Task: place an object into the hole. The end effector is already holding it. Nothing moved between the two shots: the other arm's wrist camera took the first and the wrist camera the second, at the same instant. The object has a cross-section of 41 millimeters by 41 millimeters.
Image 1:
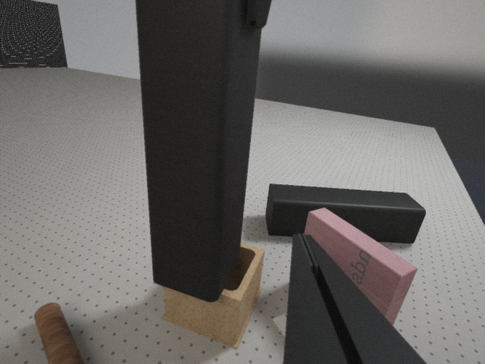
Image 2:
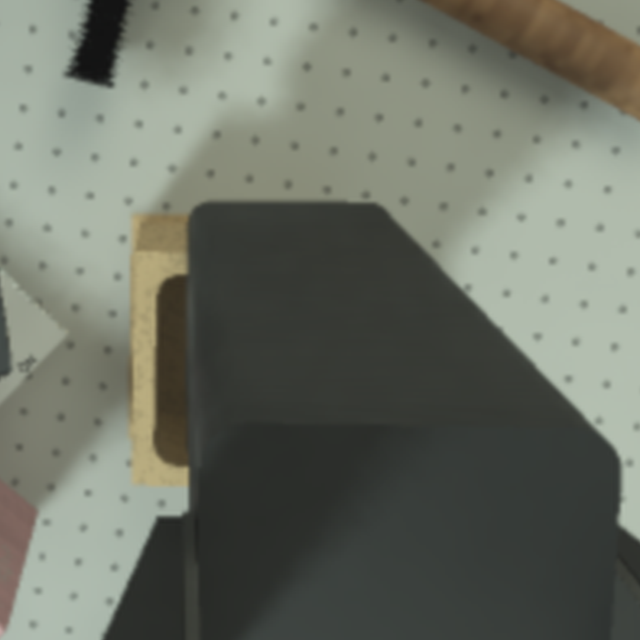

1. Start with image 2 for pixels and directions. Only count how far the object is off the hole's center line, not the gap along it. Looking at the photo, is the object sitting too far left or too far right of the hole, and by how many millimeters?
Too far right, 6.2 mm

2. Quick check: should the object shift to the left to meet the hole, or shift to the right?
It should shift to the left.

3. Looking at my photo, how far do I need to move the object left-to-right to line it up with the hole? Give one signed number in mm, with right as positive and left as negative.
-6.2 mm

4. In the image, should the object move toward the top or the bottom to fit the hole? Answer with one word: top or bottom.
bottom
